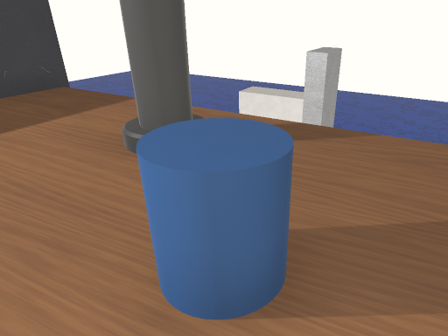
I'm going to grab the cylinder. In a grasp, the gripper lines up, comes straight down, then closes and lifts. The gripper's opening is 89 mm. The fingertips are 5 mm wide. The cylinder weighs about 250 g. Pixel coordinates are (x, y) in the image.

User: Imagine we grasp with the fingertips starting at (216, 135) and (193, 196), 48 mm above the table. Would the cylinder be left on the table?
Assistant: Yes
